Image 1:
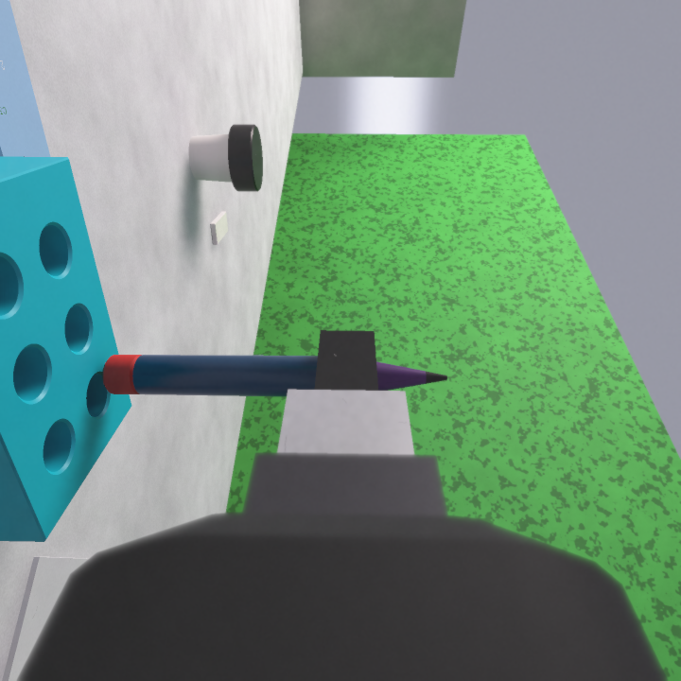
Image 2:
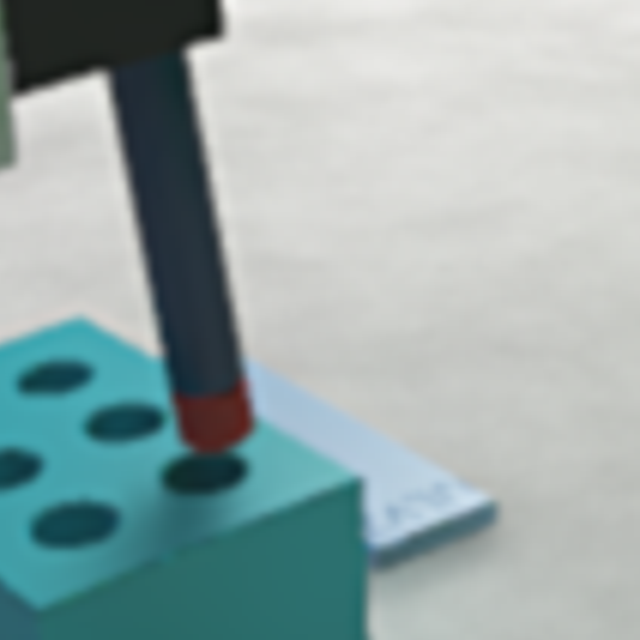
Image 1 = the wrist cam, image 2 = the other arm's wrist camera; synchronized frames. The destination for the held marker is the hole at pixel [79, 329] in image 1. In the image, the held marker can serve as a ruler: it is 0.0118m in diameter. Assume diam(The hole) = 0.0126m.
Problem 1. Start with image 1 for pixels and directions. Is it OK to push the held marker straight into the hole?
No. Swing the held marker's tail end 5.5° further from the camera, pivoting on its leading end. Shift the held marker 12.7 mm toward the top of the picture and 14.1 mm nearer to the camera. Then push it straight in.
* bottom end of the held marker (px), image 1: (111, 374)
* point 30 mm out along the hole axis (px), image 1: (190, 330)
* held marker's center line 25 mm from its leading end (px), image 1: (192, 375)
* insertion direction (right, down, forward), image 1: [-1.00, -0.01, 0.01]
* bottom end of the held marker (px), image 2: (218, 437)
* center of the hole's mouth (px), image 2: (124, 422)
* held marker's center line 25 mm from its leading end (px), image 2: (188, 284)
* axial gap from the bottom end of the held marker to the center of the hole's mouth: 2.3 mm
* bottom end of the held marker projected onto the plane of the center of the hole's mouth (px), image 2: (219, 451)
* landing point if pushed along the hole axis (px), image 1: (104, 374)
